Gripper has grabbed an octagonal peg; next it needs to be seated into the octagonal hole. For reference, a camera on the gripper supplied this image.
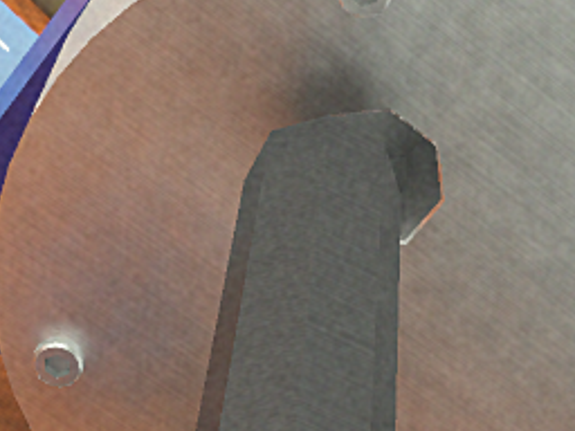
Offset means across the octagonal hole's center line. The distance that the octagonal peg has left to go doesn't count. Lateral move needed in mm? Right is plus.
6 mm

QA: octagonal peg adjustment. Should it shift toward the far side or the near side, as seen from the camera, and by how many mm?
Far side, 4 mm
